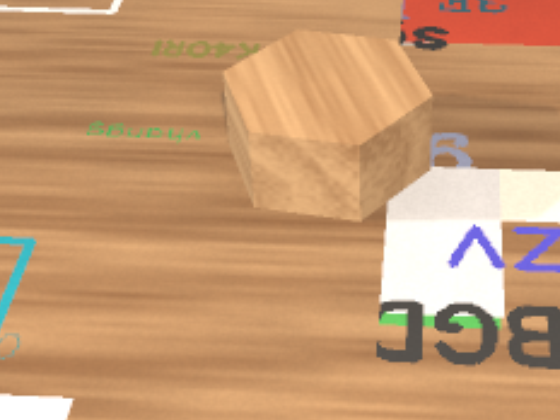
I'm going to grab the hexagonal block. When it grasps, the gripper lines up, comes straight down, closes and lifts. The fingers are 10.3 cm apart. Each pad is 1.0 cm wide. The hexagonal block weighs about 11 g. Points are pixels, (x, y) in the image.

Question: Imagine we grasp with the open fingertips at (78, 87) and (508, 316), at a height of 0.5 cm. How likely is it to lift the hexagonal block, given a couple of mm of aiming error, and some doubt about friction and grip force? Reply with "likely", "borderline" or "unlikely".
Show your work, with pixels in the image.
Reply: Way in: clear.
The fingers overlap it by 1.2 cm from their tips.
They meet a corner or a slope.
That's too steep for friction to hold.
Answer: unlikely
